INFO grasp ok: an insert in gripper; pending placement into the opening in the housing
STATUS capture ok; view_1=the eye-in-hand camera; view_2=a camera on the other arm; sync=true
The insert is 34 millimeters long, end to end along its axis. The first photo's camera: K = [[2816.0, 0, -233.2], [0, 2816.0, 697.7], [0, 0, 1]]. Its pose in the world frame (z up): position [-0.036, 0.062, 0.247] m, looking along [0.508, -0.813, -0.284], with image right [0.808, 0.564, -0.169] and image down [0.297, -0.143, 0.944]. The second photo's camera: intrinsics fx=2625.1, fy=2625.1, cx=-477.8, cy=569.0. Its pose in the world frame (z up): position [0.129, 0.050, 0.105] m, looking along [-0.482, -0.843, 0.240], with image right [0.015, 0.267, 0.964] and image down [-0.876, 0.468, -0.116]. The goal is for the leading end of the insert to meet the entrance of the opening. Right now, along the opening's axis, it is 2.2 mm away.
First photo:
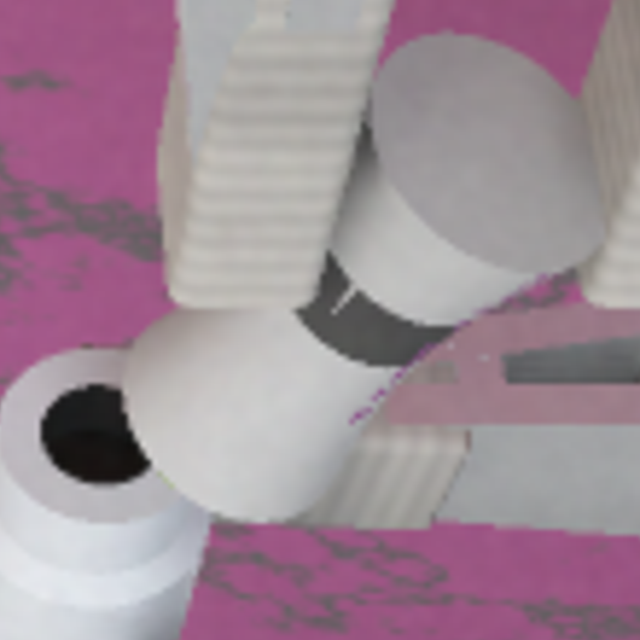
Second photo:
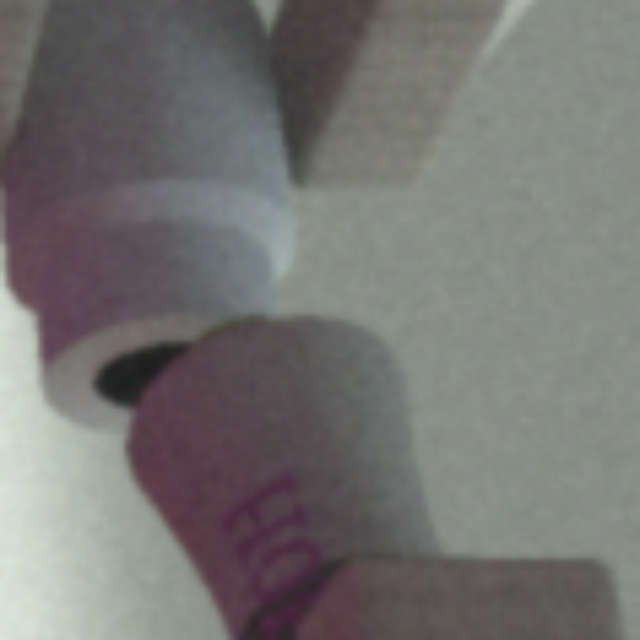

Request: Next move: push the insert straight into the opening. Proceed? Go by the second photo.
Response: Not yet. Tilt the insert's tail end 9 degrees left and 17 degrees away from the camera, pivoting on its tip. Shift the insert 4 mm left and 4 mm away from the camera. Then slide it straight in.
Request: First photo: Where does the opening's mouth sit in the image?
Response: (100, 434)
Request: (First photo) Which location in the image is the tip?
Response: (193, 452)
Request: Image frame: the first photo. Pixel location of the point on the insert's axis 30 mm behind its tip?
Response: (457, 188)
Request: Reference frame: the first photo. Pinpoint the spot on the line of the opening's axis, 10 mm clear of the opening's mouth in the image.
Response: (120, 341)
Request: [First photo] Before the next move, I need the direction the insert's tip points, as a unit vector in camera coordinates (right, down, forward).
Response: [-0.34, 0.40, 0.85]
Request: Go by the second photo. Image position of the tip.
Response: (241, 361)
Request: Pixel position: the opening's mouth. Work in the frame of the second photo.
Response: (163, 377)
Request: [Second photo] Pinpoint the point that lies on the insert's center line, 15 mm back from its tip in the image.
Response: (318, 556)
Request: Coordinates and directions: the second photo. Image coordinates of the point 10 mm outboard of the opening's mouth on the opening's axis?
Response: (182, 536)
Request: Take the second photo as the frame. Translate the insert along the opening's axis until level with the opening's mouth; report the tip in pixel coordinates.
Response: (236, 327)
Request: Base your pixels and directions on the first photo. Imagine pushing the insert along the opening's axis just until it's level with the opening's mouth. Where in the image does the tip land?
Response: (188, 472)
